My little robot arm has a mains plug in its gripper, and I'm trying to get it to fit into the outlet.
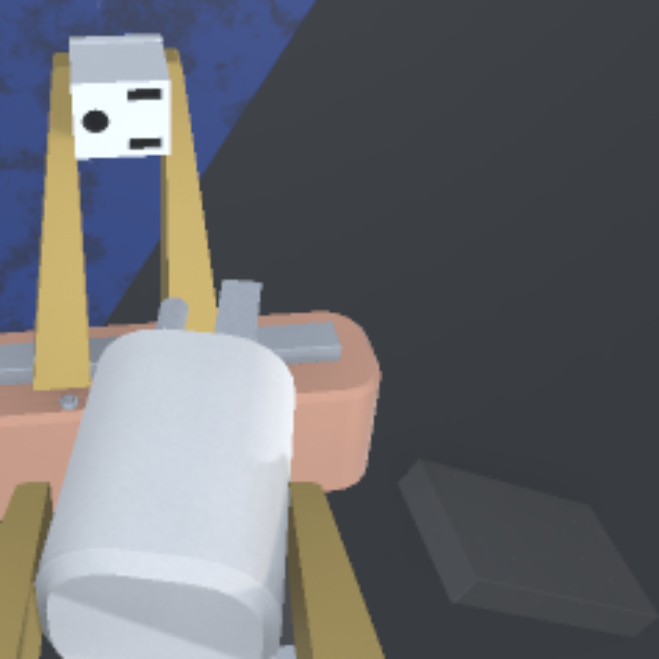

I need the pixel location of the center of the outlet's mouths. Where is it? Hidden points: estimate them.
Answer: [121, 120]

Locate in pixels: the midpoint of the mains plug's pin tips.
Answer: [209, 309]

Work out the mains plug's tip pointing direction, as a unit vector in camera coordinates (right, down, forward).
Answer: [0.12, -0.59, 0.80]

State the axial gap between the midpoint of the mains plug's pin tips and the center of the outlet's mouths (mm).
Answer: 68.0

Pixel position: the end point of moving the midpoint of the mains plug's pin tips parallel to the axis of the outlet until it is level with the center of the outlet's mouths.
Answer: [170, 107]

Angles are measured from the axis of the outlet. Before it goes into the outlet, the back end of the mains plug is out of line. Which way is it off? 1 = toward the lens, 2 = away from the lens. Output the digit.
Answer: 1

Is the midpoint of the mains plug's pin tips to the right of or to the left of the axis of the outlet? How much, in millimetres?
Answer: 11.2 mm right

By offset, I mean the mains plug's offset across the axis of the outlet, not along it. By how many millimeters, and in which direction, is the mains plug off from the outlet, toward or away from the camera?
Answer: 1.5 mm toward the camera

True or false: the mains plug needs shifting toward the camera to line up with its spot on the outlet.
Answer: False

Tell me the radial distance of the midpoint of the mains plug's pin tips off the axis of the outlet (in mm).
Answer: 11.3
